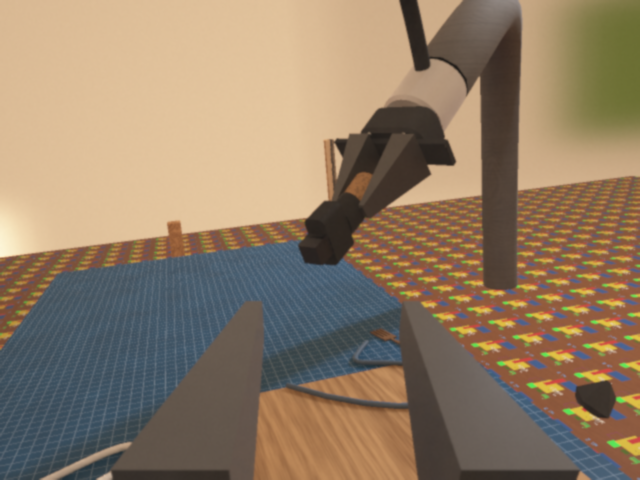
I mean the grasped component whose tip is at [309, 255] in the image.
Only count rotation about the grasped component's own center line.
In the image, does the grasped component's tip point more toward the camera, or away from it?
Toward
